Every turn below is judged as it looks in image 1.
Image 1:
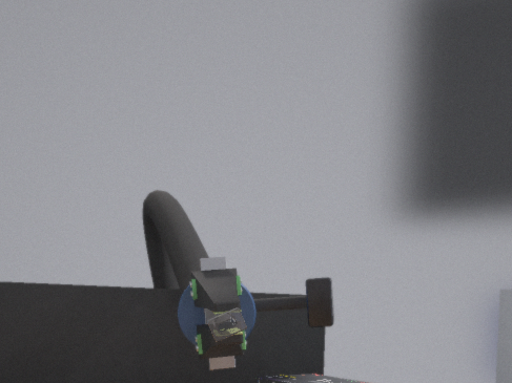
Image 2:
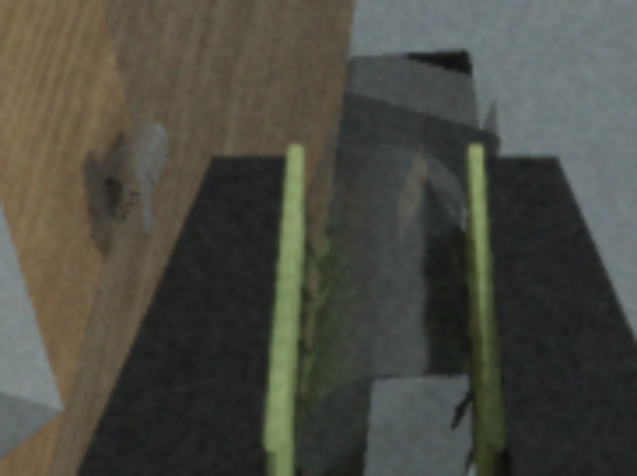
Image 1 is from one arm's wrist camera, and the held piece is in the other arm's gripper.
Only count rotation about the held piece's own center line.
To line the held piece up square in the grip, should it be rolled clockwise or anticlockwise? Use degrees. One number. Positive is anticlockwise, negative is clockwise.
-18
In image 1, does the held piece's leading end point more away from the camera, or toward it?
Toward
